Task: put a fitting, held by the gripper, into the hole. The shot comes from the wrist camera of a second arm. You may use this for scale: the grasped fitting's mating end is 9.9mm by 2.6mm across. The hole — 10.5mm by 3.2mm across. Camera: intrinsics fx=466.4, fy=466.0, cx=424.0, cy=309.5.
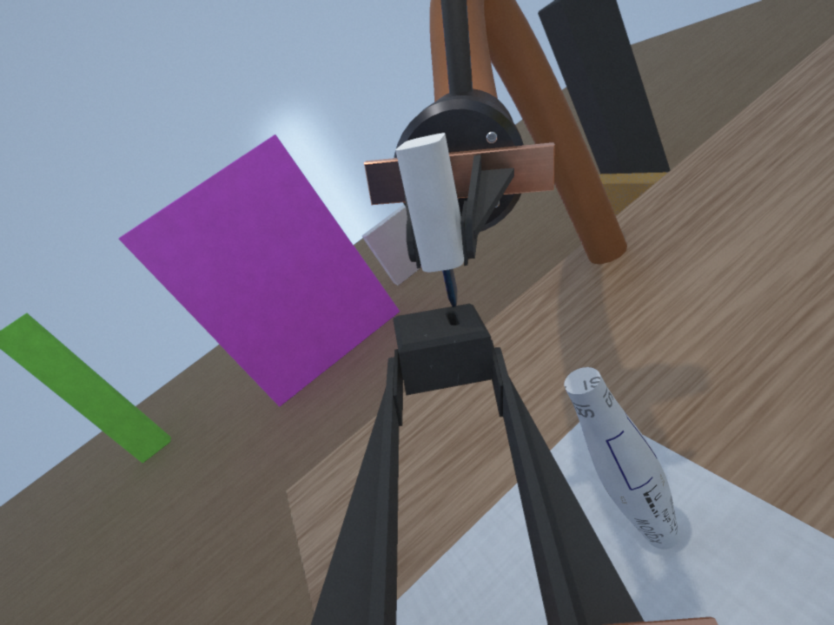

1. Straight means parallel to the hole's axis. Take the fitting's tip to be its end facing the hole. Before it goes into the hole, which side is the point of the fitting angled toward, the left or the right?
It's angled toward the right.
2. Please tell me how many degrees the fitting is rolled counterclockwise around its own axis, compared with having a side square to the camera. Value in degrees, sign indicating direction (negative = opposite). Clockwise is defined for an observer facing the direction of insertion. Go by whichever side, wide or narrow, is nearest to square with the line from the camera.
-9
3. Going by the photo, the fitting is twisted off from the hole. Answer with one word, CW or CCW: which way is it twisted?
CW
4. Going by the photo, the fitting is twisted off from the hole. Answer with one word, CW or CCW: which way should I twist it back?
CCW
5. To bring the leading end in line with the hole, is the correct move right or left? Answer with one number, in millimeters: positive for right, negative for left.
-1.2
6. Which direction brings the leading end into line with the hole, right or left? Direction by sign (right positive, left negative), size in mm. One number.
-1.2
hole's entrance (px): [452, 318]
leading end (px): [454, 303]
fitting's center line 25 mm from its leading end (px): [440, 235]
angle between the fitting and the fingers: 87 degrees
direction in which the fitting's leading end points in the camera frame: [0.21, 0.88, 0.42]
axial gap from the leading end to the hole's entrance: 5.2 mm
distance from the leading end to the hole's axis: 1.5 mm
